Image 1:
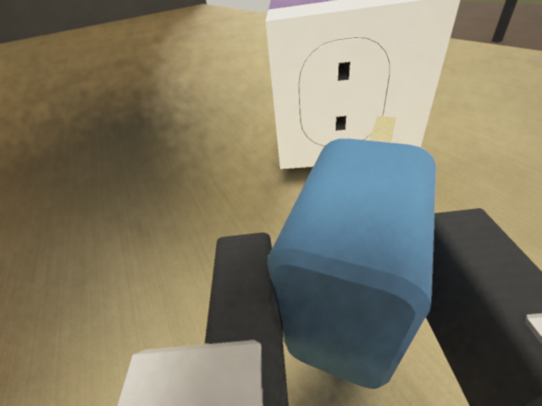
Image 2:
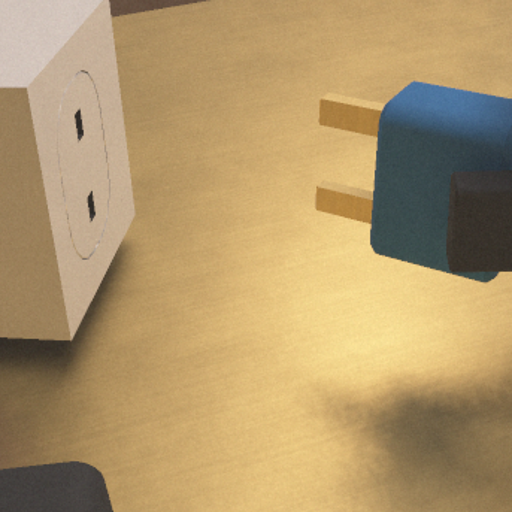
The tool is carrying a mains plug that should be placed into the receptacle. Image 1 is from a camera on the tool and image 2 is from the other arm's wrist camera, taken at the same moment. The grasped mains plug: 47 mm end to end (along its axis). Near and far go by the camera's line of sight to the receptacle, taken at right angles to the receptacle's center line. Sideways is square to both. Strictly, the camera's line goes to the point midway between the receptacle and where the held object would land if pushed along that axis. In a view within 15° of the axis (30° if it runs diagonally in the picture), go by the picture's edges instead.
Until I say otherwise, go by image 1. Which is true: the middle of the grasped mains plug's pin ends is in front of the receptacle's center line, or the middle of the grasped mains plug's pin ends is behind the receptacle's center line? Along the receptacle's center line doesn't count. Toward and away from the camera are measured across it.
In front

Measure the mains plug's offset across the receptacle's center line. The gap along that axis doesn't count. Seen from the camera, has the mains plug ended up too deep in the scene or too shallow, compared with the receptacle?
Too shallow

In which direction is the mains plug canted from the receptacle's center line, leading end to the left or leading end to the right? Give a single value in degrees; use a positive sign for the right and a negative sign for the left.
+20

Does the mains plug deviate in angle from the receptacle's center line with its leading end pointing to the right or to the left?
Right

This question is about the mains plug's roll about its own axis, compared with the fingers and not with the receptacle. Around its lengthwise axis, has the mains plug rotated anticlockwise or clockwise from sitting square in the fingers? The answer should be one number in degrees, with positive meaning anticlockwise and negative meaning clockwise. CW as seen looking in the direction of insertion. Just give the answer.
+1
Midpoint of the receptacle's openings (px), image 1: [342, 98]
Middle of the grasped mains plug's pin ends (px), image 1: [377, 166]
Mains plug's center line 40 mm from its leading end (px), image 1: [343, 301]
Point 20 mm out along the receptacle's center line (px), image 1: [350, 119]
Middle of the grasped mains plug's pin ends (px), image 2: [320, 152]
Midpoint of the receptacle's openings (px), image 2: [85, 166]
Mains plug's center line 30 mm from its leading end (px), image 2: [441, 180]
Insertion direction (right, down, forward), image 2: [-0.98, -0.05, 0.19]
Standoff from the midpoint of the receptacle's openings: 58 mm
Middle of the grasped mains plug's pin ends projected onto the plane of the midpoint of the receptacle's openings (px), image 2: [82, 149]
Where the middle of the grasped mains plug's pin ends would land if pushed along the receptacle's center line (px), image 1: [342, 88]

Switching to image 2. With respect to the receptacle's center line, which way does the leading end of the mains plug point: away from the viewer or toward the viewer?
Away

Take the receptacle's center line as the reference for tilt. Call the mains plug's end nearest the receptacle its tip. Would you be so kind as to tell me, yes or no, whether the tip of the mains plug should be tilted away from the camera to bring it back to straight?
No

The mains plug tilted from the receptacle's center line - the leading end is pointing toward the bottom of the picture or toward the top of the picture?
Up

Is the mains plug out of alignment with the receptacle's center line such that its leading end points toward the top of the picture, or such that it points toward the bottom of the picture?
Up
